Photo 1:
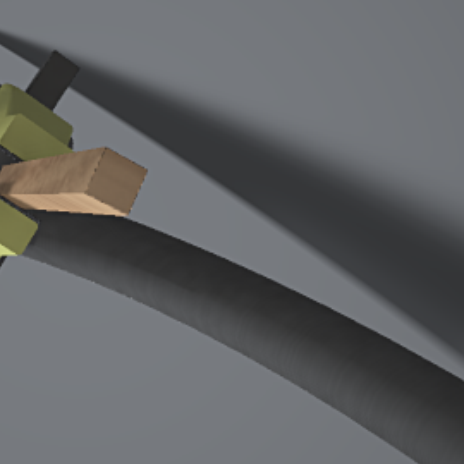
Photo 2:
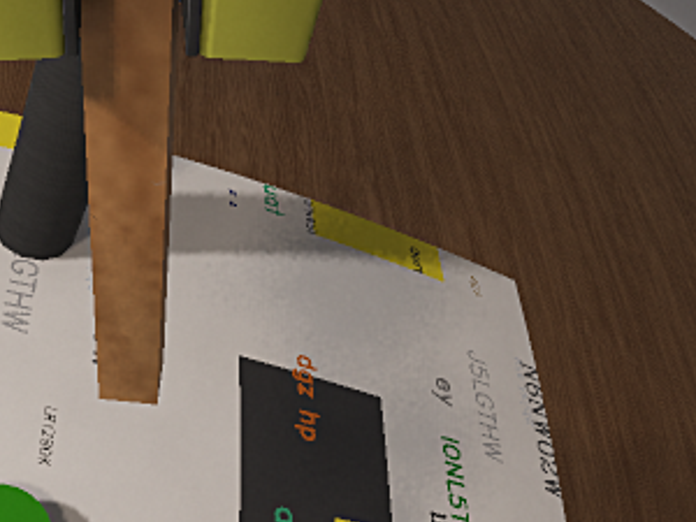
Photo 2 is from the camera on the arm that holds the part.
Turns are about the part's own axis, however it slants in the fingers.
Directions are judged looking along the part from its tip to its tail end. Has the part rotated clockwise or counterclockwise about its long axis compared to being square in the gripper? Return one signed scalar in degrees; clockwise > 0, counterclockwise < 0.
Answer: -7

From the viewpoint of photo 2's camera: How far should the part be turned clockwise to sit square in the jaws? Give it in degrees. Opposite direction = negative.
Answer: -7
